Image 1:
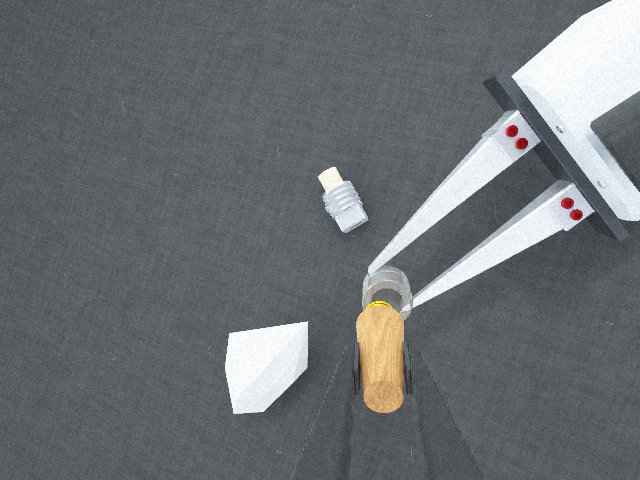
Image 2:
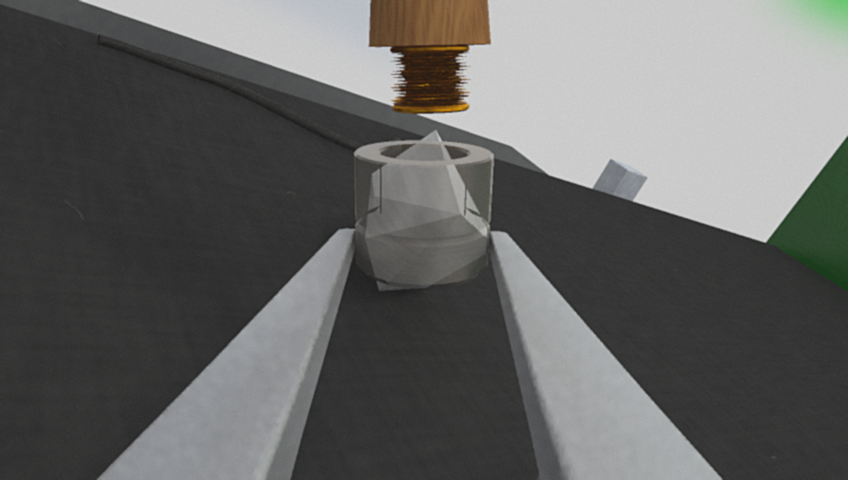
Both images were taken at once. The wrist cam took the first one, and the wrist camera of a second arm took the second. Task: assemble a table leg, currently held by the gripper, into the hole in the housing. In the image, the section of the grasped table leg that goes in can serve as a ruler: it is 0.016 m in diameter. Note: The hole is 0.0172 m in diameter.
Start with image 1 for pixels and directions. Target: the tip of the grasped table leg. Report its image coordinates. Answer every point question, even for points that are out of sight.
[379, 313]

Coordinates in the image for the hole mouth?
[387, 303]

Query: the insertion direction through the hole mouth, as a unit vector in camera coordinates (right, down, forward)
[0.09, -0.28, 0.96]

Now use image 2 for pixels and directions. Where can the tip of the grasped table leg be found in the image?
[430, 110]

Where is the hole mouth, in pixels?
[424, 151]

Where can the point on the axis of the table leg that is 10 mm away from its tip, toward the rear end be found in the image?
[429, 57]

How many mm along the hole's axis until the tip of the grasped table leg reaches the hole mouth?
7 mm

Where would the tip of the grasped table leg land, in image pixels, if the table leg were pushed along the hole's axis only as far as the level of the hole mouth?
[430, 147]

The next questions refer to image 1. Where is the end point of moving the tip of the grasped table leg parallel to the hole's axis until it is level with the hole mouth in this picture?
[379, 307]

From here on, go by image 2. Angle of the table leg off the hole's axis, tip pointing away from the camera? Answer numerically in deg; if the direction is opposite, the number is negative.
-1

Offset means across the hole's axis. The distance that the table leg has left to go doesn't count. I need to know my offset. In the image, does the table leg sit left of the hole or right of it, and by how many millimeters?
Right of it, 1 mm

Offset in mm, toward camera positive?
-5 mm

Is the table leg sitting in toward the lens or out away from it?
out

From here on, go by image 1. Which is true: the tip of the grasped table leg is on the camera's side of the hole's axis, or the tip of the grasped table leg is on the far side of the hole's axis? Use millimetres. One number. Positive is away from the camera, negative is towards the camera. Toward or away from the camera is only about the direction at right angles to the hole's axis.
2
